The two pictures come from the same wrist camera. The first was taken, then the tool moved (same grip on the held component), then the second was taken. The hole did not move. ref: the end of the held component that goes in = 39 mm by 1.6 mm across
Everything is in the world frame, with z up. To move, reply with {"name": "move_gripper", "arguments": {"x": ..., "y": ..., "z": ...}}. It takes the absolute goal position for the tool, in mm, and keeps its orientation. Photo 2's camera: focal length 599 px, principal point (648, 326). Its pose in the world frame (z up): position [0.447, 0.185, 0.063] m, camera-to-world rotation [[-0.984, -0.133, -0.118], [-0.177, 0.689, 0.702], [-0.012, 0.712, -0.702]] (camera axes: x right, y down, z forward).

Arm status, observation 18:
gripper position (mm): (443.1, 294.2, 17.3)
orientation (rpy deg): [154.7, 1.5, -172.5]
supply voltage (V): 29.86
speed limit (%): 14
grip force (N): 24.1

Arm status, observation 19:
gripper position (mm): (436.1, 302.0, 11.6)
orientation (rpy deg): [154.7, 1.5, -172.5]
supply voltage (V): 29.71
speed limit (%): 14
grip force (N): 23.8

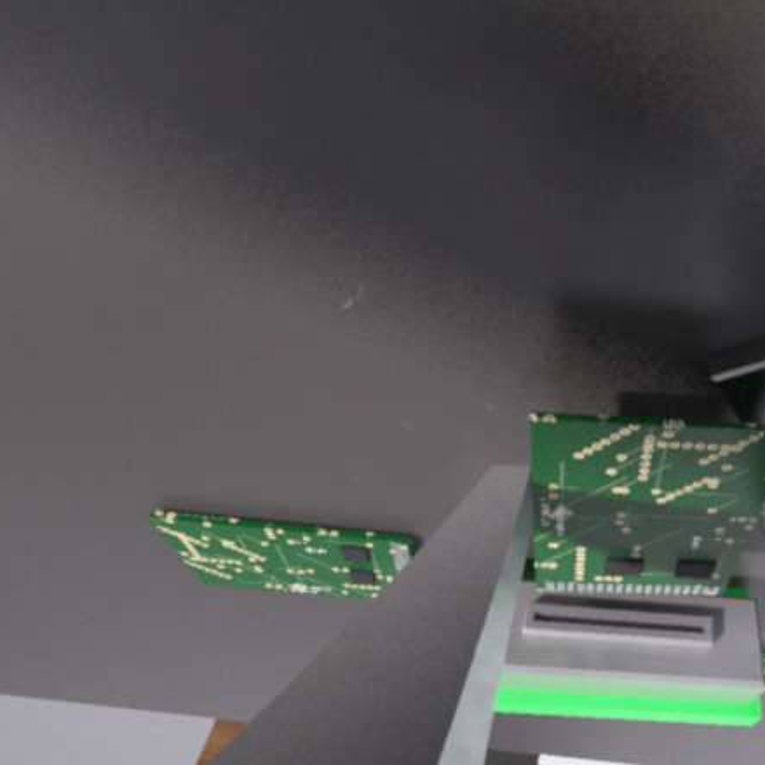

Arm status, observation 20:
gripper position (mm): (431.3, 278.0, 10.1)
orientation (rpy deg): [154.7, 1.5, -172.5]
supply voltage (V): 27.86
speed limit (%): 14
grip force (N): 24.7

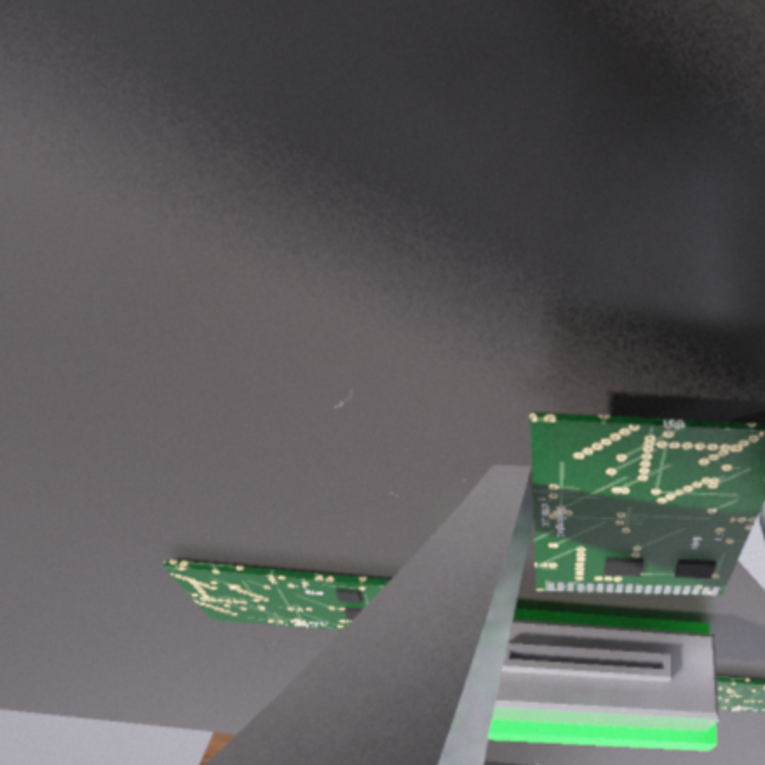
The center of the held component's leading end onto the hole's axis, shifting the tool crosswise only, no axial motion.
{"name": "move_gripper", "arguments": {"x": 435.7, "y": 278.0, "z": 13.0}}
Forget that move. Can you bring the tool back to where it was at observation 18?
{"name": "move_gripper", "arguments": {"x": 443.1, "y": 294.2, "z": 17.3}}
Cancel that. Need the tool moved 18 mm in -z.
{"name": "move_gripper", "arguments": {"x": 431.3, "y": 278.0, "z": -7.9}}
